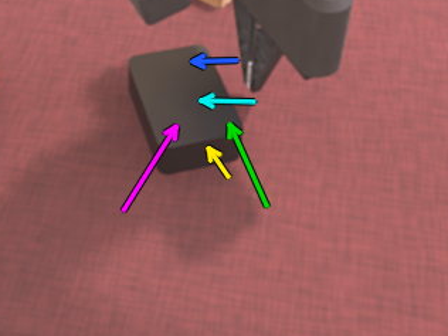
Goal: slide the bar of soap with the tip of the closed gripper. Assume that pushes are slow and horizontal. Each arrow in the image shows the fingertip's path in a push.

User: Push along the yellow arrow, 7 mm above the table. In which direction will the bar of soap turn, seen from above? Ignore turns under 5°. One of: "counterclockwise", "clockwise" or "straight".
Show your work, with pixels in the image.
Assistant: The push goes from (228, 177) to (208, 148).
In the image, it goes mostly up.
The center of mass is at (183, 106). Projected to the push's height, it's at (183, 112).
The push's line passes through the center of mass.
Pushing up, through the center of mass, slides it with almost no turn.
Answer: straight
